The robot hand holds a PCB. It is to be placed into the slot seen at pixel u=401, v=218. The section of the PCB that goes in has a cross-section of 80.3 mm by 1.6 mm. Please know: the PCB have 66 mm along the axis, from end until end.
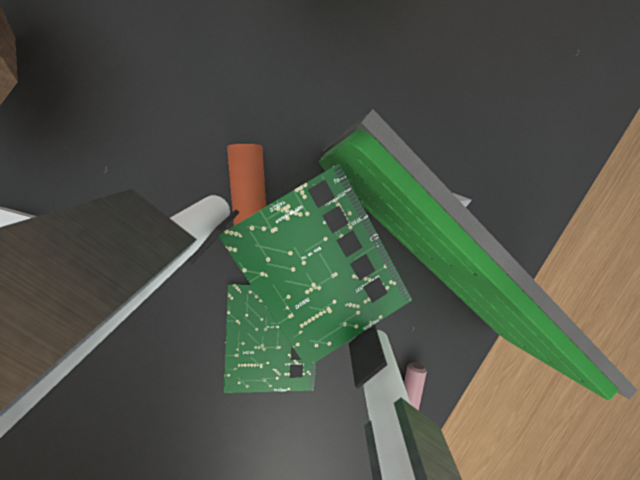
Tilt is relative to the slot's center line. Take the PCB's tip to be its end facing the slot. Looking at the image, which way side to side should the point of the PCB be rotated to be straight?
Left
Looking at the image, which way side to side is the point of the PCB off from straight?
Right
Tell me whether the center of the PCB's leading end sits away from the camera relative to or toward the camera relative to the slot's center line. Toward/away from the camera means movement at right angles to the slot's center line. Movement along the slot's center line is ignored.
Toward
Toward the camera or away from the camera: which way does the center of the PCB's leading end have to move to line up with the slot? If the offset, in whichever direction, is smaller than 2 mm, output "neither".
Away
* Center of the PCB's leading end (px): [377, 235]
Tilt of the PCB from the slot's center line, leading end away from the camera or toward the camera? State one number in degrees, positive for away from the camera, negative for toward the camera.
7
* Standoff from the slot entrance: 16 mm
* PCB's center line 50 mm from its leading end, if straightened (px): [312, 310]
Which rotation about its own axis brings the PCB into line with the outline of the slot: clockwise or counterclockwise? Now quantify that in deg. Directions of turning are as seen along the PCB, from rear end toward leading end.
0°
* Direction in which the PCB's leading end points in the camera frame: [0.85, -0.52, 0.07]
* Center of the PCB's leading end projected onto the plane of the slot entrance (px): [398, 210]
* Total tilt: 18°
